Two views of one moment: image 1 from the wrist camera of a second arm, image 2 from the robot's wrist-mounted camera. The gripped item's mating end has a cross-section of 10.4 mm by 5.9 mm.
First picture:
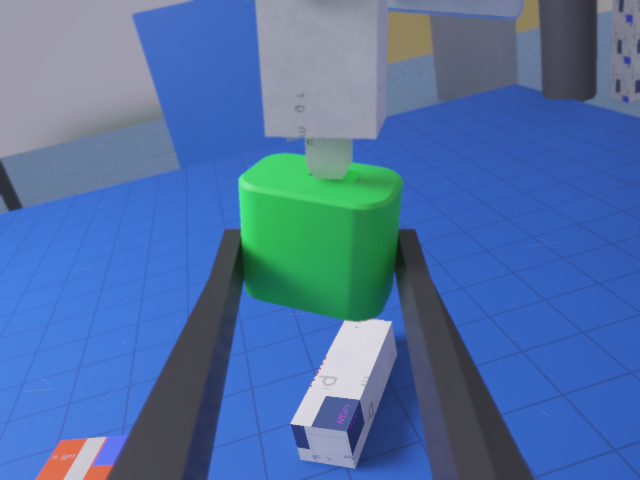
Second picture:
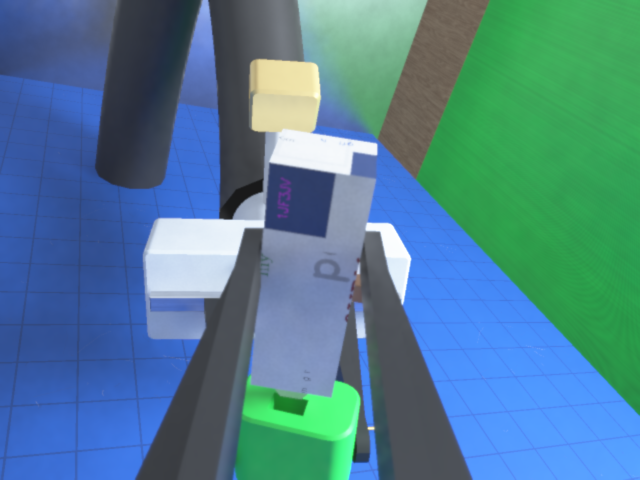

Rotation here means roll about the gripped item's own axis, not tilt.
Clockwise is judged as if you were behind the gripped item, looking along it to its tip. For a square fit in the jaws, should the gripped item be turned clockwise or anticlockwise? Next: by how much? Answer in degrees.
5 degrees anticlockwise
